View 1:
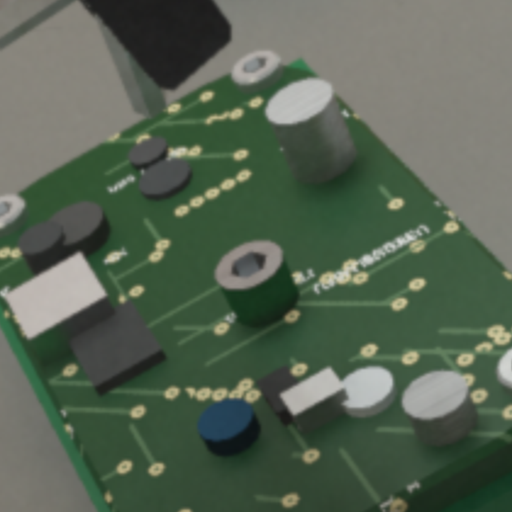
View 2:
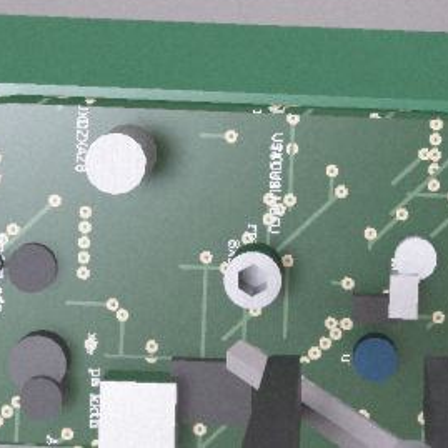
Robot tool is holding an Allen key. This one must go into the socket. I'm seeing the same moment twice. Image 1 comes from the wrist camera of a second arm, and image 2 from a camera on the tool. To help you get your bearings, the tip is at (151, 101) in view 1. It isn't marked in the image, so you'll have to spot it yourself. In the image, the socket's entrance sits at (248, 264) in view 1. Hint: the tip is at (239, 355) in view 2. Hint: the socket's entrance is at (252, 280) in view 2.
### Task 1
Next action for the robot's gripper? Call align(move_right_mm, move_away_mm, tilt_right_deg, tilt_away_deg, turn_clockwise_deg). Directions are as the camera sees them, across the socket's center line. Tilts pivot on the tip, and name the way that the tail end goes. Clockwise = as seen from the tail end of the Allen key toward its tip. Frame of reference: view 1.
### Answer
align(1.9, 0.8, -2, 35, 2)
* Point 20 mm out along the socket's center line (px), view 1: (179, 114)
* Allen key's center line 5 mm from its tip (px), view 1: (143, 81)
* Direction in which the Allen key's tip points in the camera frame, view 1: [0.22, 0.20, 0.95]
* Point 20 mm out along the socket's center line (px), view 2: (237, 328)
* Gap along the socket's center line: 23.2 mm
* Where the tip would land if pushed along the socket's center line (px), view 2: (256, 296)
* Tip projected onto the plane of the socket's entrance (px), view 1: (233, 276)
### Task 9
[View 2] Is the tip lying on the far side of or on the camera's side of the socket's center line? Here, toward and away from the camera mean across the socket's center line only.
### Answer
Far side
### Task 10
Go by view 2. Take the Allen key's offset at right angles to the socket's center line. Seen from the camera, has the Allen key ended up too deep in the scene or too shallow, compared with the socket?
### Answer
Too deep
